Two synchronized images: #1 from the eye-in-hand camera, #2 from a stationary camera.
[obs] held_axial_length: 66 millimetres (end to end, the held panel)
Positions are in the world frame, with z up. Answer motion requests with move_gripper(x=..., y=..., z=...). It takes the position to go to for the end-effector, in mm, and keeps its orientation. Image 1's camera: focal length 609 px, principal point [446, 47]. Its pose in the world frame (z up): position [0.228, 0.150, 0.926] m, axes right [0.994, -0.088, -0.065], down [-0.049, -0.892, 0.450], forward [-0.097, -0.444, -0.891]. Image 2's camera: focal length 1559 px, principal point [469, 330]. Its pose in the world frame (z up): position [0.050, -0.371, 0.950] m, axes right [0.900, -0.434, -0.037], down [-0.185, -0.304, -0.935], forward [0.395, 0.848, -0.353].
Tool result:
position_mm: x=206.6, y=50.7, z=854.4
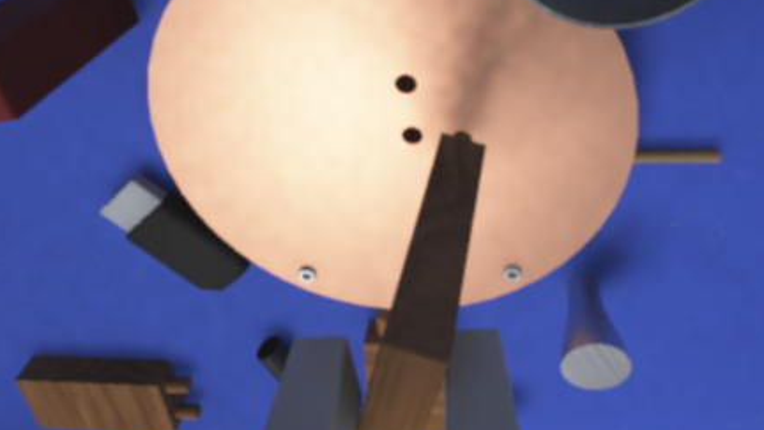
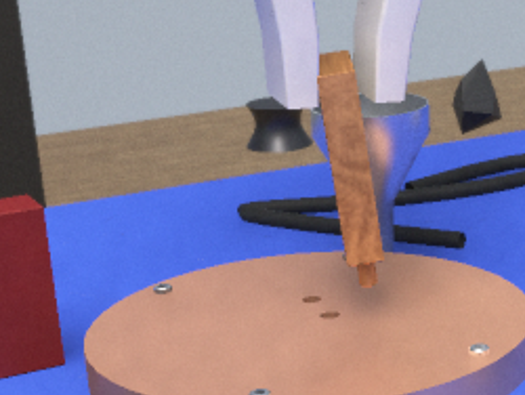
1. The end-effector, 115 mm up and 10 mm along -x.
move_gripper(x=196.6, y=50.7, z=969.4)
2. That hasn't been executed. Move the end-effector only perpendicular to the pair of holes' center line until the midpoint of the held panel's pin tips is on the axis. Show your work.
Now at x=206.6, y=50.7, z=854.4
Move by x=-12.2, y=9.8, z=0.0
x: 206.6 - 12.2 = 194.4
y: 50.7 + 9.8 = 60.5
z: 854.4 + 0.0 = 854.4
So: move_gripper(x=194.4, y=60.5, z=854.4)
